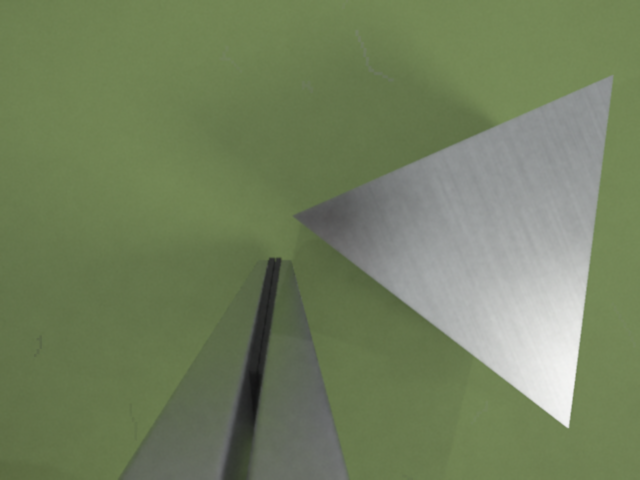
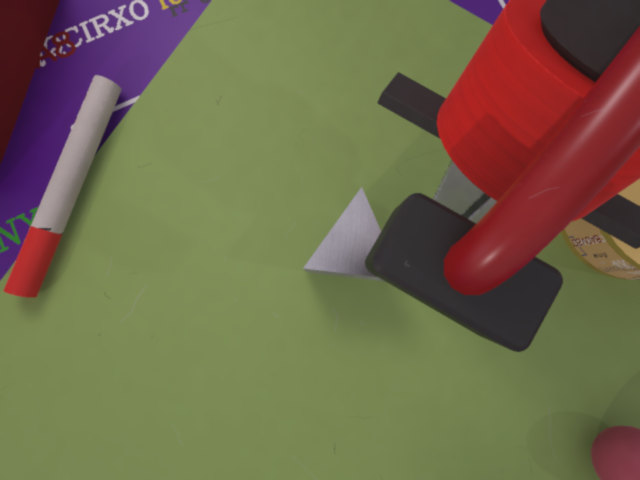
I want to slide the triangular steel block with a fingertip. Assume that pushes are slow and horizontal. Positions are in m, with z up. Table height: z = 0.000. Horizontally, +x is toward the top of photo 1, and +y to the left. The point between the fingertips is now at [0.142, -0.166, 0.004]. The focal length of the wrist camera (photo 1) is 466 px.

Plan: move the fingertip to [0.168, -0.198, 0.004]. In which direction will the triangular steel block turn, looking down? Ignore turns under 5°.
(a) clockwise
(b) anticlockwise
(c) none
a
